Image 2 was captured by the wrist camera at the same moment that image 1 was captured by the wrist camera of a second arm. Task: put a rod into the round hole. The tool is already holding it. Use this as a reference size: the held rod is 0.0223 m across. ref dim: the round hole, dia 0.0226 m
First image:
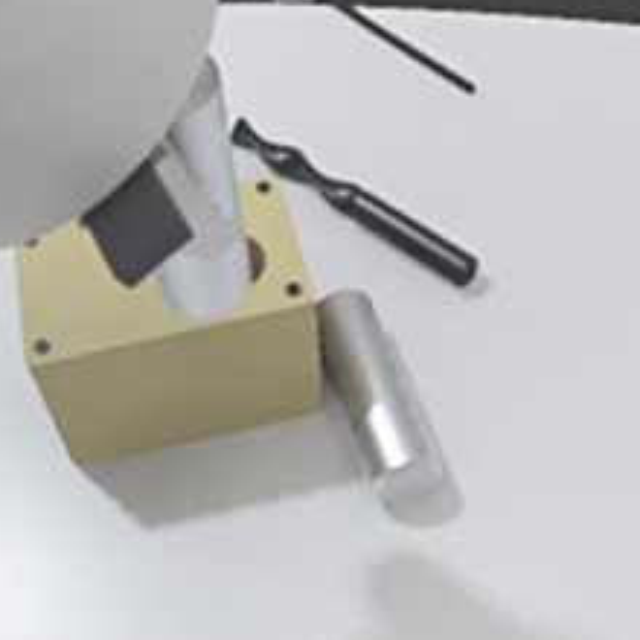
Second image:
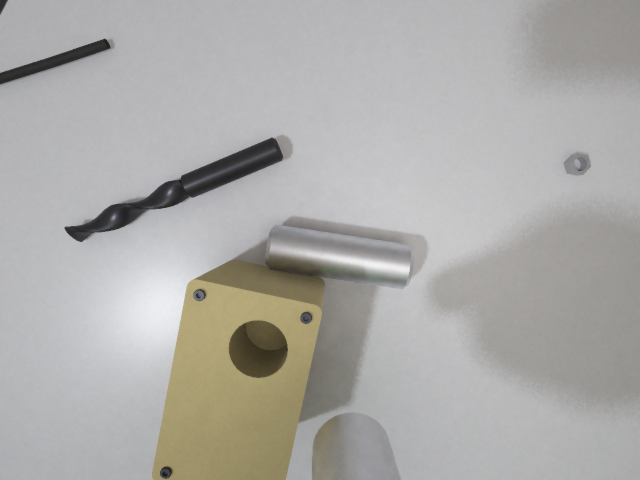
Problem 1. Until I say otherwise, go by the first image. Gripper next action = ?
Swing the rod's back end 2° further from the camera, pivoting on its tip. Move the rod 6.6 mm to the right and 36.3 mm further from the camera. Then guide it straight in.
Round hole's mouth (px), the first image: [227, 262]
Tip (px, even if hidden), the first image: [206, 284]
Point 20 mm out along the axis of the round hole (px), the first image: [219, 215]
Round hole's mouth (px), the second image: [258, 349]
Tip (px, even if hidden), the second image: [350, 445]
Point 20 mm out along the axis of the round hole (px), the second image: [246, 371]
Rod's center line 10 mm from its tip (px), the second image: [353, 468]
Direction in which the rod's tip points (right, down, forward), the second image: [-0.03, -0.10, 0.99]
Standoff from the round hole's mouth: 36.1 mm
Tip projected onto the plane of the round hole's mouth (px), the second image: [346, 388]
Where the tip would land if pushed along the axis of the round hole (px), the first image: [223, 368]
